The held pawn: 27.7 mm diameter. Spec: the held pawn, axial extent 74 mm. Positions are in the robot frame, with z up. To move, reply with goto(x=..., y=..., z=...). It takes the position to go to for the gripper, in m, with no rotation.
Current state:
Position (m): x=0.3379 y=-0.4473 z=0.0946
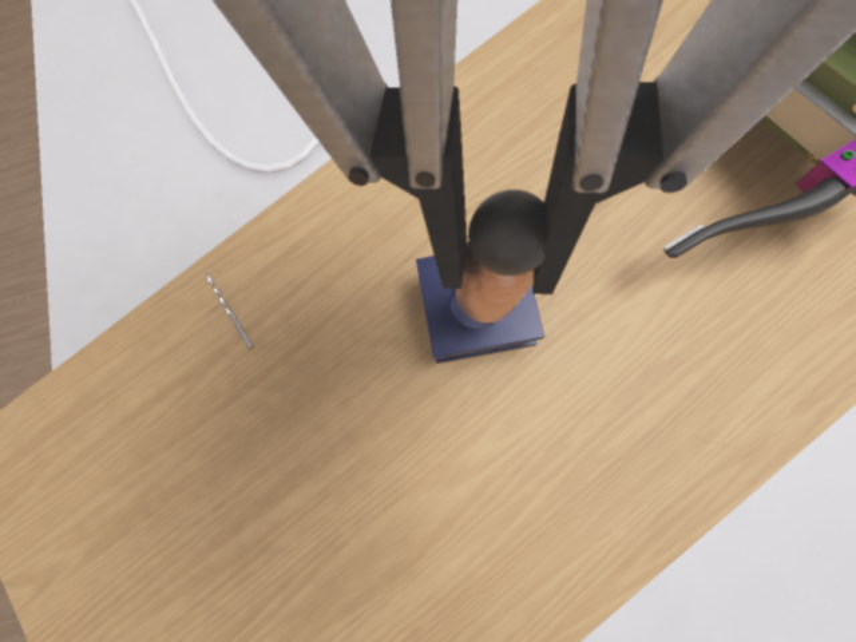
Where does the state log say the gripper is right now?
x=0.3379 y=-0.4473 z=0.0946
